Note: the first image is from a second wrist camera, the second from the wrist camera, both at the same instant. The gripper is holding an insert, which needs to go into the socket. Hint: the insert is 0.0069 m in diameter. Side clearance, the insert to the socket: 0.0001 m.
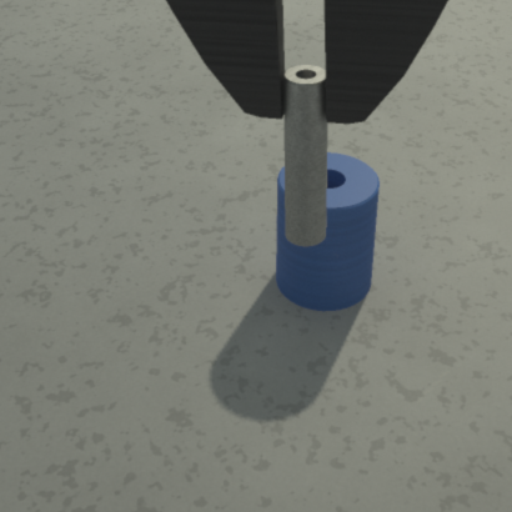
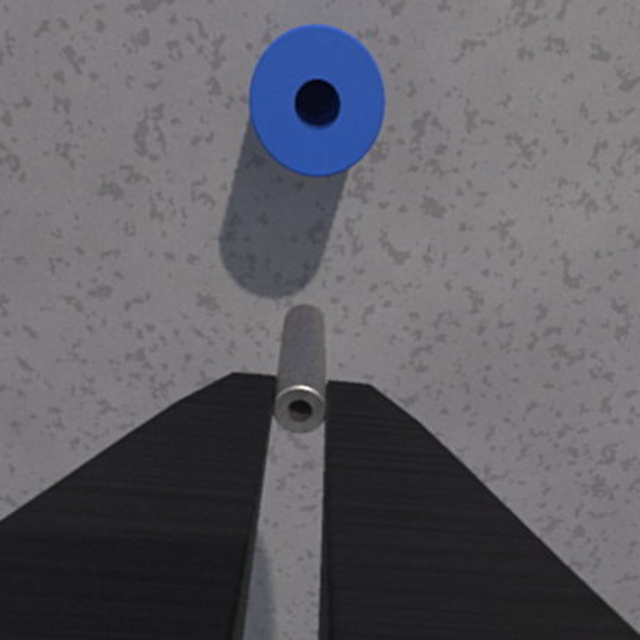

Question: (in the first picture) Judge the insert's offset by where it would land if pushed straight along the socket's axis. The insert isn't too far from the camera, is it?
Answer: No, it isn't.

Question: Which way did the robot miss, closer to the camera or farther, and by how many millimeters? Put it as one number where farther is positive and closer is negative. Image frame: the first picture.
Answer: -31.6 mm

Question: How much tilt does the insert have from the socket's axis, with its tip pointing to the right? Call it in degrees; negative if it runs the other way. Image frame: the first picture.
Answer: 2

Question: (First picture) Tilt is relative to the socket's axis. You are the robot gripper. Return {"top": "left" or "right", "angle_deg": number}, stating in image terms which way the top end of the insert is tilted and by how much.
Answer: {"top": "left", "angle_deg": 2}
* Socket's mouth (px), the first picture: (328, 178)
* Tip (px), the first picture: (305, 233)
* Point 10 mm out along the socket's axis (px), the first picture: (330, 137)
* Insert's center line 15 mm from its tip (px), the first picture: (305, 157)
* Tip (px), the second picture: (304, 324)
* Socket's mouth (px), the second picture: (317, 105)
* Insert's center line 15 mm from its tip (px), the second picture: (302, 361)
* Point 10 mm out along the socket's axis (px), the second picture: (319, 111)
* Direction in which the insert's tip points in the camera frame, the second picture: [-0.02, -0.52, 0.85]
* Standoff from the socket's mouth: 9.9 mm
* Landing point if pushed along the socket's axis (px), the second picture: (303, 303)
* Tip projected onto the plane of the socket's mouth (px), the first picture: (304, 279)
